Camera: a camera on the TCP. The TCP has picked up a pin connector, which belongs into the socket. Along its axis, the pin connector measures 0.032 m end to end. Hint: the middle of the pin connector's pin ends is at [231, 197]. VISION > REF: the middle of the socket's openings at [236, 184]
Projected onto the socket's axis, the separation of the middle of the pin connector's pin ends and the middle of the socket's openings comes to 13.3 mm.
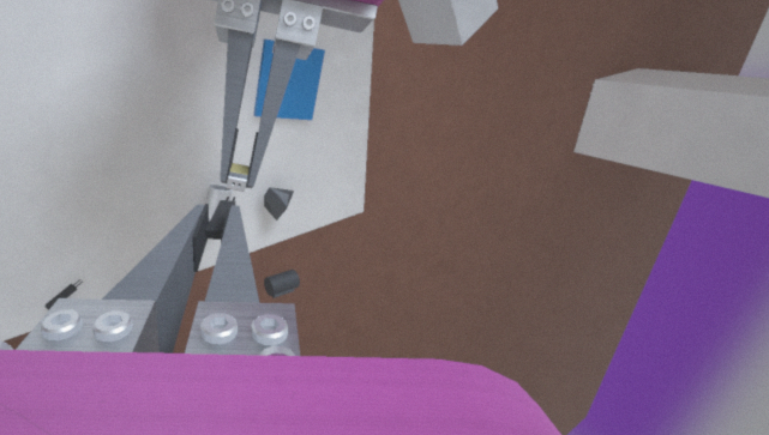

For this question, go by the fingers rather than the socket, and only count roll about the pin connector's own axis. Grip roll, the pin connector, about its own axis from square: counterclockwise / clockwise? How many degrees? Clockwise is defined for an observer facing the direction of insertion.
Hard to tell from this view: probably between 8° clockwise and 28° counterclockwise. I'd look again from closer, or from another side.
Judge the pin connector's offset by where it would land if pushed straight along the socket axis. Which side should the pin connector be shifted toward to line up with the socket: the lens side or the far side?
the lens side
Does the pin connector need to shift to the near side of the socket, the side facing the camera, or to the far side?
near
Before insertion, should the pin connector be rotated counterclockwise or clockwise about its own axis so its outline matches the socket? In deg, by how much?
Hard to tell from this view: probably between 33° clockwise and 3° counterclockwise. I'd look again from closer, or from another side.
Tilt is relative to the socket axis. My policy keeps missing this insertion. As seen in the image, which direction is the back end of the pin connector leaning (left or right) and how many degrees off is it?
Left, 4 degrees
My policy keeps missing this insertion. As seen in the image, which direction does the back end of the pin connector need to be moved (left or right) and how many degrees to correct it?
Right, 4 degrees
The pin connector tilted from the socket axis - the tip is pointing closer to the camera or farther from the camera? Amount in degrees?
4° closer
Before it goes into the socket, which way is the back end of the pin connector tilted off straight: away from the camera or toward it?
The back end is tilted 4° away from the camera.
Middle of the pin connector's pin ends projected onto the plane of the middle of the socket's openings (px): [233, 187]
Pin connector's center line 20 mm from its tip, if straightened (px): [226, 216]
